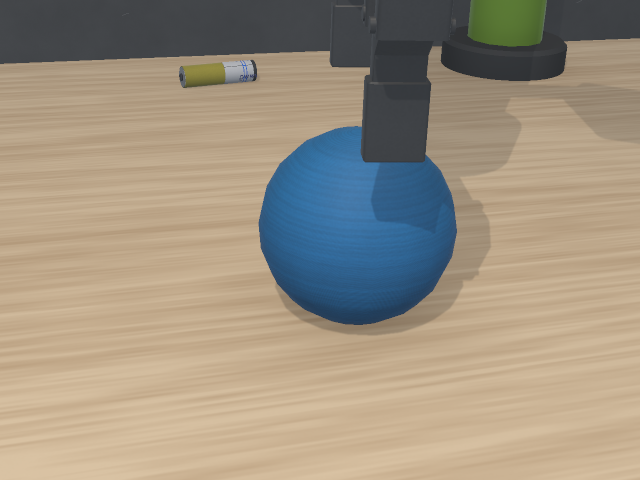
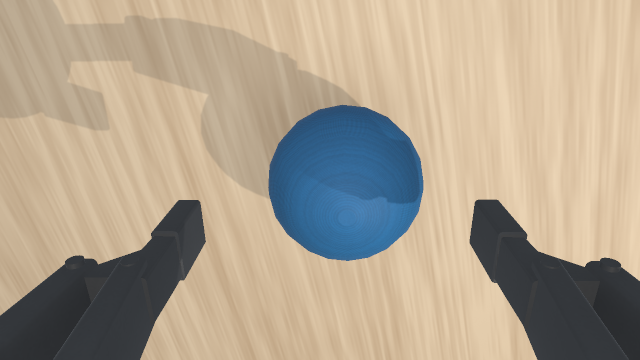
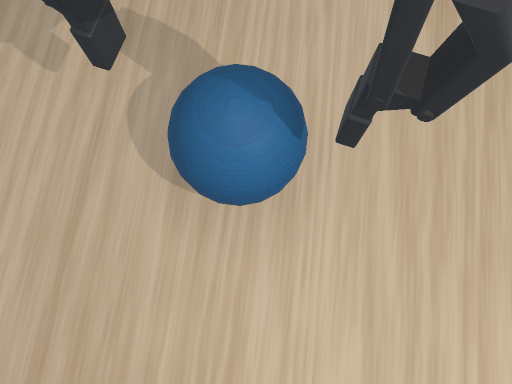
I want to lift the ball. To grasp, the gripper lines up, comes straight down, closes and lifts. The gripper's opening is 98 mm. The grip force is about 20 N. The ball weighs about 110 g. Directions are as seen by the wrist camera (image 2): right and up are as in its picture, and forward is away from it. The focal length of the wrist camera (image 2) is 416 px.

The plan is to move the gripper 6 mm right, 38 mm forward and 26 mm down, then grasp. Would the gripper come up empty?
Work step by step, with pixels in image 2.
Open fingertips: (239, 269) and (454, 271)
Their height above the table: 54 mm
Way in: clear.
The fingers overlap it by 3 mm from their tips.
They meet a corner or a slope.
That's too steep for friction to hold.
Answer: Yes

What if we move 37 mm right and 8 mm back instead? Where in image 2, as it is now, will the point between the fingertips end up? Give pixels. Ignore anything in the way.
(442, 224)

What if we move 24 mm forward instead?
(333, 215)
